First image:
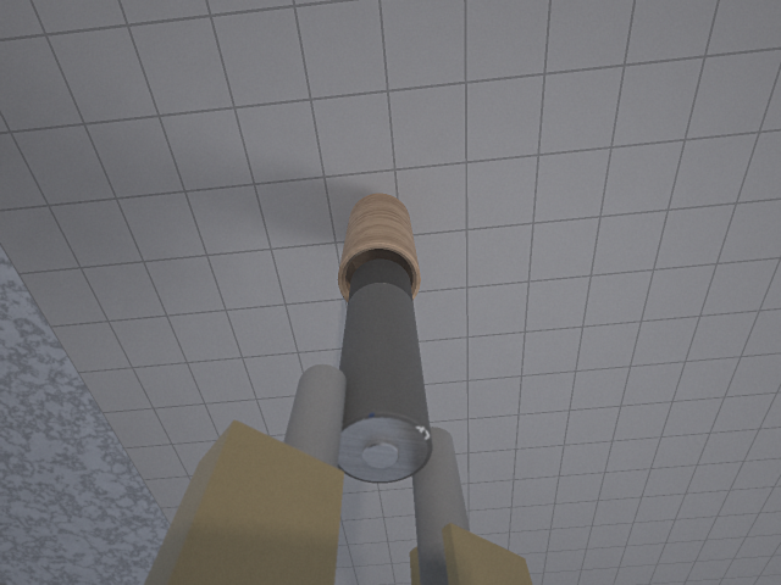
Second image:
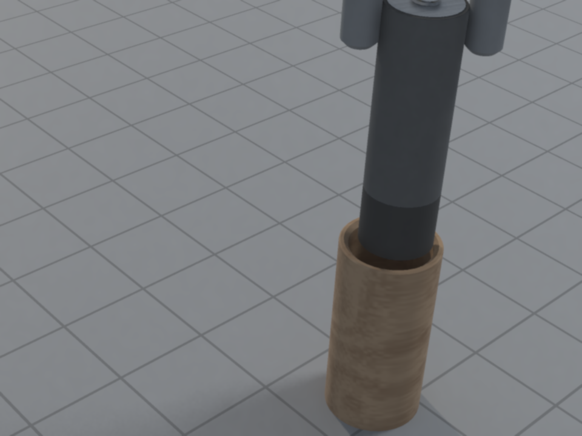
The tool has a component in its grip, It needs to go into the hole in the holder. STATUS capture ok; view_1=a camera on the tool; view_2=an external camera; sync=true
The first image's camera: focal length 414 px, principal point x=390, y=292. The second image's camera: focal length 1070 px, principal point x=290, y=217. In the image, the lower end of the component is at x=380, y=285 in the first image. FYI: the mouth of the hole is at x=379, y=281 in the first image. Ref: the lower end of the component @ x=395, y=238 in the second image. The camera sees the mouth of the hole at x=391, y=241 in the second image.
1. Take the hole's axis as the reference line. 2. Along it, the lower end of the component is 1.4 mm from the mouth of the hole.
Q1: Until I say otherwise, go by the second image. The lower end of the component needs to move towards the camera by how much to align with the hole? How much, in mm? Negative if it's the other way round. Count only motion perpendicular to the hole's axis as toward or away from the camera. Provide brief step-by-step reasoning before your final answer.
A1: The second image: tip at x=395, y=238, hole at x=391, y=241
The first image: tip at x=380, y=285, hole at x=379, y=281
Let g be the gap along the axis, d the offset away from the second image's camera, and s the offset to the right in the second image
s ≈ 1.0 mm
In the second image it looks 0.9 mm out along the axis: 0.82 g + 0.57 d = 0.9
In the first image it looks 1.5 mm out along the axis: 0.47 g - 0.63 d + 0.62 s = 1.5
Solving: g = 1.4 mm, d = -0.4 mm
=> -0.4
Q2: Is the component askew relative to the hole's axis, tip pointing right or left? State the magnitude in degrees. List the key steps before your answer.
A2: Tip at x=395, y=238
50 mm back along its center line: x=416, y=76
If it were straight, that would be at x=416, y=75
The difference has a component of 0.2 px right
At about 4.02 px/mm, that's 0.2 / 4.02 = 0.0 mm
Its back end leans asin(0.0 / 50) = 0° that way
=> 0°
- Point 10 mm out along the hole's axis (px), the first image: x=379, y=295
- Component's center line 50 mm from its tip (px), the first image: x=380, y=383
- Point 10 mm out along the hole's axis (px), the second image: x=395, y=211
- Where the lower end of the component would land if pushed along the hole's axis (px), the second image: x=395, y=242
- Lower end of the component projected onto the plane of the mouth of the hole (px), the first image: x=380, y=284
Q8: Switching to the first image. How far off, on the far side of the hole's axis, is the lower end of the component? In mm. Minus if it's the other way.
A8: 1.0
